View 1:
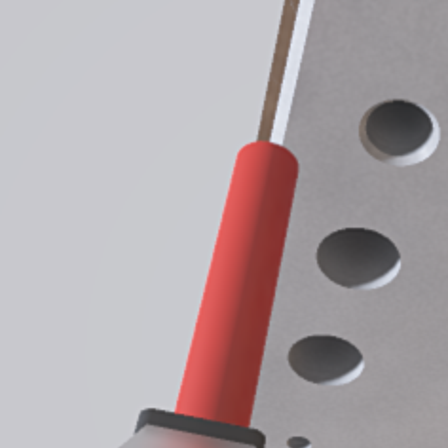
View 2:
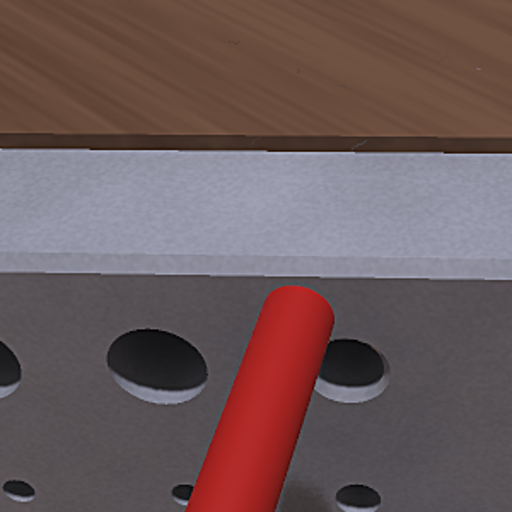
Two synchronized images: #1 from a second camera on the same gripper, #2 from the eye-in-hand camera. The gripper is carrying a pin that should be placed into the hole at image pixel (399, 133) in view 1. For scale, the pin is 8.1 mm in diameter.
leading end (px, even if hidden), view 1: (268, 159)
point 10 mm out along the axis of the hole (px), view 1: (394, 181)
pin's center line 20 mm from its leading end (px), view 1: (242, 279)
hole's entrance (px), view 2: (347, 371)
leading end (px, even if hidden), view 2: (300, 309)
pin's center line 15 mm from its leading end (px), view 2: (268, 402)
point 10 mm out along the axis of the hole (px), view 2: (339, 428)
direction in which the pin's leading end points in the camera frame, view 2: [0.17, -0.74, 0.66]
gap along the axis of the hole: 7.4 mm
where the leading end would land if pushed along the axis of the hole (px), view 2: (308, 267)
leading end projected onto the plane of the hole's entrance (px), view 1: (276, 125)
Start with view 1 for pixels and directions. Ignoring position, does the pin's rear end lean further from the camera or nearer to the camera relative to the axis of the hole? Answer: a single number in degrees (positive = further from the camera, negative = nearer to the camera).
6
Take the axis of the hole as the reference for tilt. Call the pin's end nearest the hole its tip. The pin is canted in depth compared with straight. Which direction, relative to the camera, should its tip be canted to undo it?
Away from the camera
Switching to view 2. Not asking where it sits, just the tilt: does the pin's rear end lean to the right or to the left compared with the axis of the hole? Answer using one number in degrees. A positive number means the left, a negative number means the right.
6
